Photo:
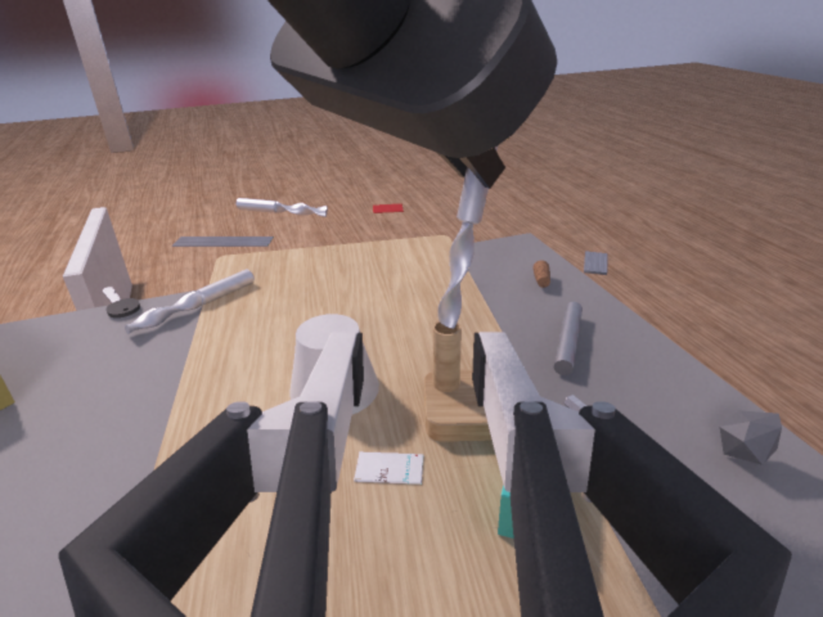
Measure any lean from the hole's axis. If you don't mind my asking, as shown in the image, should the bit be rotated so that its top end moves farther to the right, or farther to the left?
Its top end should move 10.7° farther to the left.
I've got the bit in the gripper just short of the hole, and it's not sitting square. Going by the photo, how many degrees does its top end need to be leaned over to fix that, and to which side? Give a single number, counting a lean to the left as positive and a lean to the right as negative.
10.7°
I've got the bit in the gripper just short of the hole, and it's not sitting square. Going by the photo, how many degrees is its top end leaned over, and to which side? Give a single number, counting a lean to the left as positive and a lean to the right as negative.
-10.7°
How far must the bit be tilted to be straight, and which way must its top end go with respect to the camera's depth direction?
11.2 degrees, top end toward the camera
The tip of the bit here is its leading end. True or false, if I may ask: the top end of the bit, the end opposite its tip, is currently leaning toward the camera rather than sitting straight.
False
